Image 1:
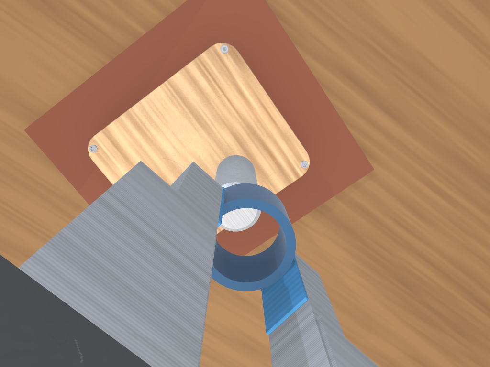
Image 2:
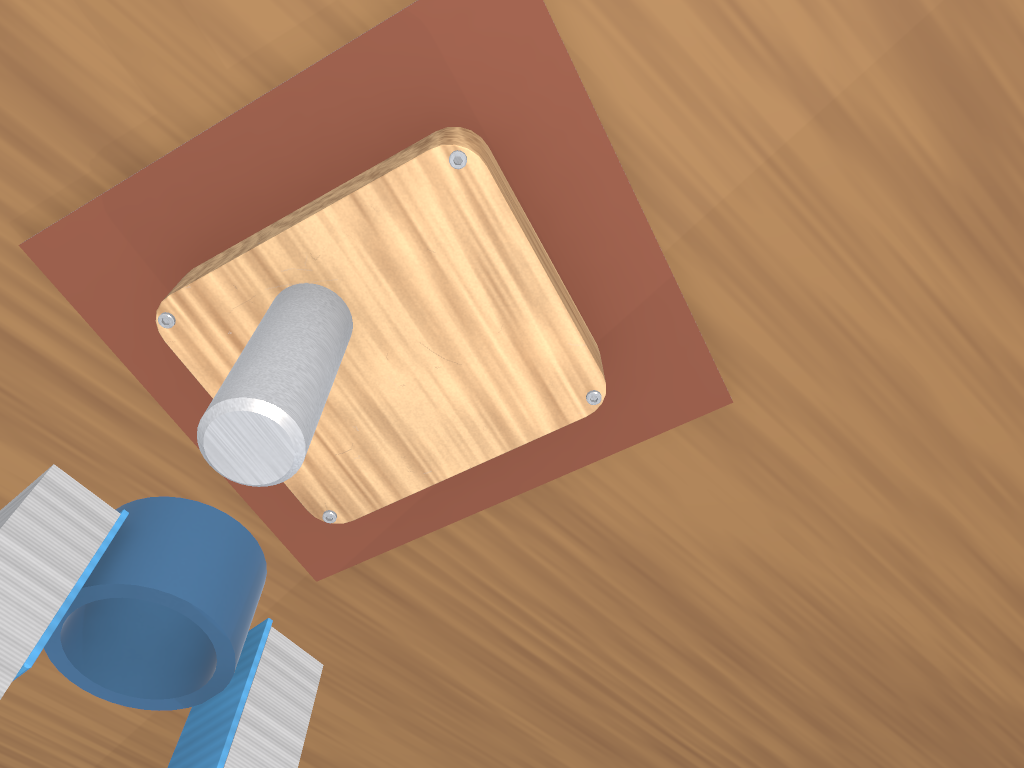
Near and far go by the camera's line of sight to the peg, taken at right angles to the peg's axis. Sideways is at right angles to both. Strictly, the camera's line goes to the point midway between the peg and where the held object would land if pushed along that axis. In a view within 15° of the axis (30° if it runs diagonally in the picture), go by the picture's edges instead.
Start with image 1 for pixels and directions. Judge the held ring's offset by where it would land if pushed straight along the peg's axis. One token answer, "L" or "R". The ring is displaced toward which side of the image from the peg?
R

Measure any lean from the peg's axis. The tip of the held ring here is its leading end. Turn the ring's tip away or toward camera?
toward

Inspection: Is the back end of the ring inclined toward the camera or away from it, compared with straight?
The back end is inclined 2° toward the camera.

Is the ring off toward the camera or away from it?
toward

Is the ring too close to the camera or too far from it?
Too close
